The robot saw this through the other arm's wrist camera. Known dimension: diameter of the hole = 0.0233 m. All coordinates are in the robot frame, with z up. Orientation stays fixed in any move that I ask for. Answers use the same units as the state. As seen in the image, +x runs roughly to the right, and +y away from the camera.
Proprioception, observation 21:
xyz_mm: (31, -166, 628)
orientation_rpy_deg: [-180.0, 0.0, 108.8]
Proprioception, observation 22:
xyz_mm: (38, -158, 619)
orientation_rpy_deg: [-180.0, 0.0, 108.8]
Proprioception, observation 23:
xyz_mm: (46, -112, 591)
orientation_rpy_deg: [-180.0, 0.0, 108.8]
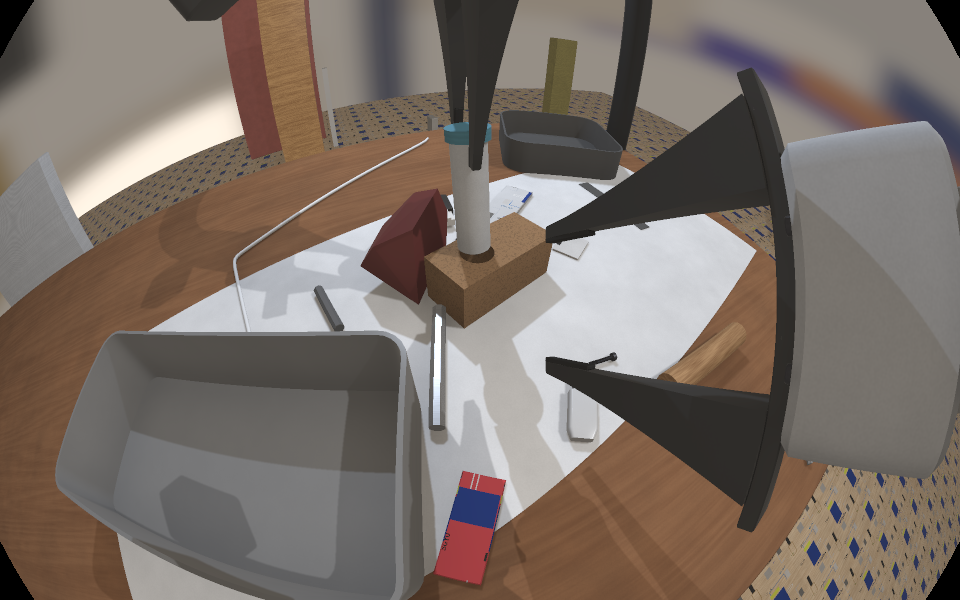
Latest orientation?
[-180.0, 0.0, 108.8]
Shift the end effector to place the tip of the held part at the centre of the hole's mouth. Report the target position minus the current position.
(2, -3, -2)
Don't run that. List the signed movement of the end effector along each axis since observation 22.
(8, 46, -28)
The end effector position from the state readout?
(46, -112, 591)
